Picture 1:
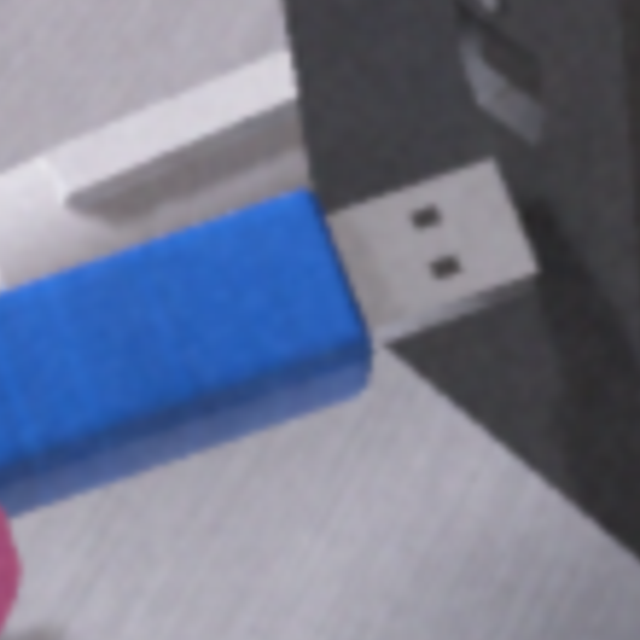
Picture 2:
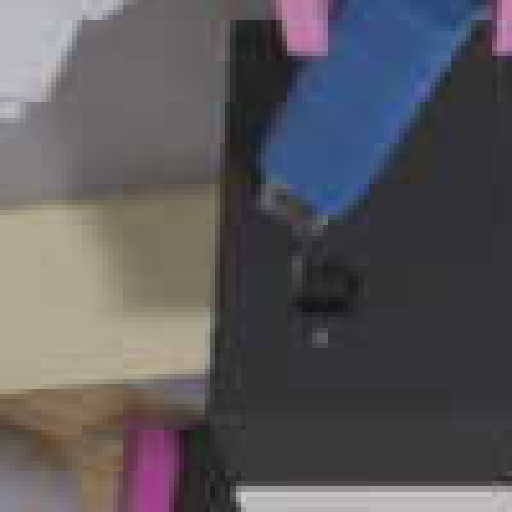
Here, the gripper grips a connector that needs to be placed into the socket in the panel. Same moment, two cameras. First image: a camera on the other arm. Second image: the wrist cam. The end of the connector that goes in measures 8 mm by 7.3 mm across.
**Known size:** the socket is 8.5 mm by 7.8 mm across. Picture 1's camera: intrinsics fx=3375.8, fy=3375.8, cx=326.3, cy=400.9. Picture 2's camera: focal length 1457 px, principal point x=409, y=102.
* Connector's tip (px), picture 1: x=513, y=230
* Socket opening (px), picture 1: x=501, y=77
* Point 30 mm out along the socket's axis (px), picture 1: x=113, y=297
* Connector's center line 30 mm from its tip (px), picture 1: x=76, y=382
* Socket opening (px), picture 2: x=322, y=284
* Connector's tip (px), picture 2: x=297, y=203
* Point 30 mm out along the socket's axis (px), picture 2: x=306, y=176
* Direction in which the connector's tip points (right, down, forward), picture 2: [-0.31, 0.49, 0.82]
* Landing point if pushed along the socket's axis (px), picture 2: x=299, y=211
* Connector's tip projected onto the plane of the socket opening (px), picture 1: x=542, y=213

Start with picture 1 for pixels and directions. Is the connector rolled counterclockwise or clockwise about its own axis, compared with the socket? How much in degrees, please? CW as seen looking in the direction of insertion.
Clockwise, 32°

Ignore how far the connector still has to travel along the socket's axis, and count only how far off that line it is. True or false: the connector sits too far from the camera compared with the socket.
True

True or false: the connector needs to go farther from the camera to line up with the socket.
False

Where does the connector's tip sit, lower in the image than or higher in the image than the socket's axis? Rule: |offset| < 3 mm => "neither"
Lower

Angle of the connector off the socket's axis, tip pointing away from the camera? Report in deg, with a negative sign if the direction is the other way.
-14

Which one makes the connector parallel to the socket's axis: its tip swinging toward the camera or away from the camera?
Away

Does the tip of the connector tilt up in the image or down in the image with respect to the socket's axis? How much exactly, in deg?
Down, 11°

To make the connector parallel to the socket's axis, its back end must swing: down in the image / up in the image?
Down

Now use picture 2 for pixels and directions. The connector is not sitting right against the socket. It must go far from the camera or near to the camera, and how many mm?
Near to the camera, by 10 mm.

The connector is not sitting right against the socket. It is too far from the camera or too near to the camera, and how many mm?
Too far from the camera, by 10 mm.

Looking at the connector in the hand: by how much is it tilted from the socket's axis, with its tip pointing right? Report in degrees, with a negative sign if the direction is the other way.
-18

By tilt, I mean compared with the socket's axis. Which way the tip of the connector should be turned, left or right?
It should be turned to the right.
